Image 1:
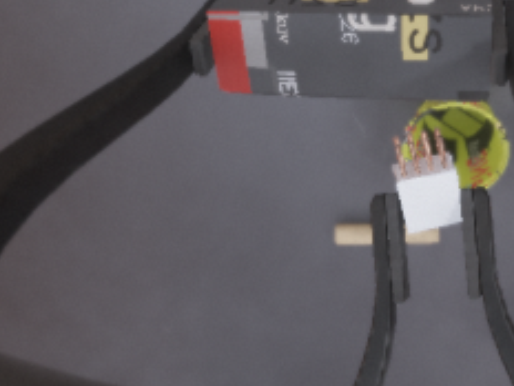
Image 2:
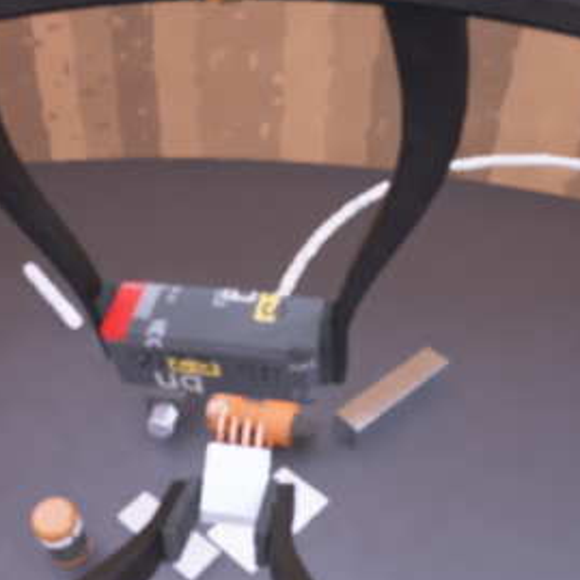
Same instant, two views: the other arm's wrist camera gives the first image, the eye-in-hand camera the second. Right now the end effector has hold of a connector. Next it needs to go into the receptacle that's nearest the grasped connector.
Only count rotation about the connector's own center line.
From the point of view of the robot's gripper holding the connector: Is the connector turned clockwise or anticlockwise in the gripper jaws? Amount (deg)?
Clockwise, 14 degrees
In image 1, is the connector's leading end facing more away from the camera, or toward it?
Toward
